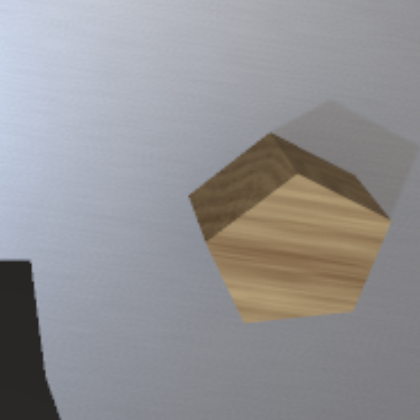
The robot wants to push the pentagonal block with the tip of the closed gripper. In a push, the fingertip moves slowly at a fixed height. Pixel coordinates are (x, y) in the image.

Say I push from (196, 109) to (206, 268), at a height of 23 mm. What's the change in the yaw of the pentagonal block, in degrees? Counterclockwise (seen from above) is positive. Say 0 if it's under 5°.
38
